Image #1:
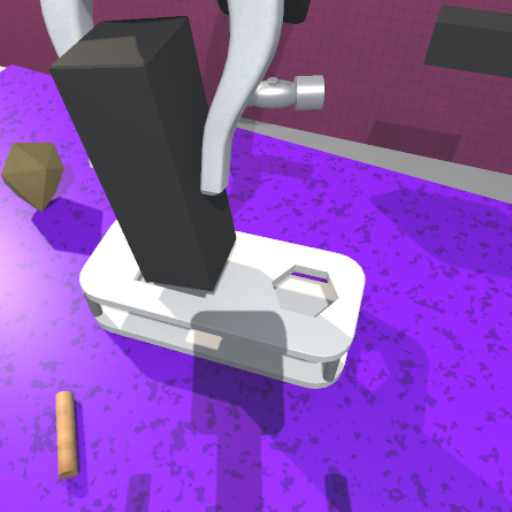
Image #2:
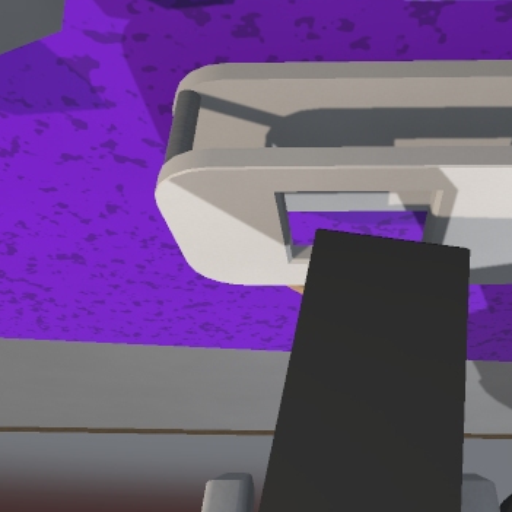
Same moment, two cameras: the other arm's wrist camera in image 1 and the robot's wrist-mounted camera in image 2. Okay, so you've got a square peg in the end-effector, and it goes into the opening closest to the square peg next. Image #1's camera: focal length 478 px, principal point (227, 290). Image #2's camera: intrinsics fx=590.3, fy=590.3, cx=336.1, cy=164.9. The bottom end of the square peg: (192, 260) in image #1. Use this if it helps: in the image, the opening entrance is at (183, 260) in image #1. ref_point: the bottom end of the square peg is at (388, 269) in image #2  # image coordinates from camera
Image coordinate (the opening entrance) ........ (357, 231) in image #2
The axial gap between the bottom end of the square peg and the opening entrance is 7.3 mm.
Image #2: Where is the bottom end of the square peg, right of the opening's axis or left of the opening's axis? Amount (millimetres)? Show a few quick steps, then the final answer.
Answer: Tip at (388, 269), opening at (357, 231)
Gap along the axis ≈ 7.3 mm
Pushed straight in, it lands at (386, 240)
Its miss has a component of 28.9 px right
Scale that way ≈ 4.42 px/mm
Offset = 28.9 / 4.42 = 6.5 mm
Answer: Right, 6.5 mm

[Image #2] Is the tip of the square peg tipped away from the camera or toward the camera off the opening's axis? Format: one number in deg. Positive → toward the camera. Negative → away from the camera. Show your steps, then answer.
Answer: Tip at (388, 269)
30 mm back along its center line: (371, 410)
If it were straight, that would be at (395, 412)
The difference has a component of 0.5 px toward the camera
At about 1.16 px/mm, that's 0.5 / 1.16 = 0.4 mm
Its rear end leans asin(0.4 / 30) = 1° that way, so its tip points away from the camera
Answer: -1

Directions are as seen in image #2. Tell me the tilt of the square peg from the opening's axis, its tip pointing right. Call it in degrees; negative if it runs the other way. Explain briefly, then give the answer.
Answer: Tip at (388, 269)
30 mm back along its center line: (371, 410)
If it were straight, that would be at (395, 412)
The difference has a component of 24.0 px left
At about 5.17 px/mm, that's 24.0 / 5.17 = 4.6 mm
Its rear end leans asin(4.6 / 30) = 9° that way, so its tip points right
Answer: 9

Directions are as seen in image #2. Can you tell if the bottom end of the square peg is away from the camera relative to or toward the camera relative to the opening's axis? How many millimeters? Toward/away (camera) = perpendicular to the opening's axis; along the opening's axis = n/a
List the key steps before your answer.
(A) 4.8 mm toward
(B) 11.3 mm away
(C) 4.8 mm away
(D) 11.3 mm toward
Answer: Image #2: tip at (388, 269), opening at (357, 231)
Image #1: tip at (192, 260), opening at (183, 260)
Let g be the gap along the axis, d the offset away from image #2's camera, and s the offset to the right in image #2
s ≈ 6.5 mm
In image #2 it looks 8.6 mm out along the axis: 0.88 g + 0.47 d - 0.01 s = 8.6
In image #1 it looks -0.4 mm out along the axis: 0.67 g - 0.67 d - 0.32 s = -0.4
Solving: g = 7.3 mm, d = 4.8 mm
Answer: C

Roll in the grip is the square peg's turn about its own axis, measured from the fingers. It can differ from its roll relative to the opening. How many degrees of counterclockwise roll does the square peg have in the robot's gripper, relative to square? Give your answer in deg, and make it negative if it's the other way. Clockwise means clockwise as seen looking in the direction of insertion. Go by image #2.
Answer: 0
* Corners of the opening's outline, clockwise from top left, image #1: (164, 229), (227, 243), (203, 296), (135, 278)
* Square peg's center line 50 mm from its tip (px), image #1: (159, 162)
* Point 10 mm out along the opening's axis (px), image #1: (180, 245)
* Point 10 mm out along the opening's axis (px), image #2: (358, 272)
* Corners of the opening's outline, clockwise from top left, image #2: (279, 194), (437, 193), (422, 261), (292, 262)
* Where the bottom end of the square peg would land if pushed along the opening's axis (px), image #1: (193, 271)

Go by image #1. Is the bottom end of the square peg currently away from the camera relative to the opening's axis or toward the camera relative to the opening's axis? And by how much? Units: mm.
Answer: Toward, 7.0 mm

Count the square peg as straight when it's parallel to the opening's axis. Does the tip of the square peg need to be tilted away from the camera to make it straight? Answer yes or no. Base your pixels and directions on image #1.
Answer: yes
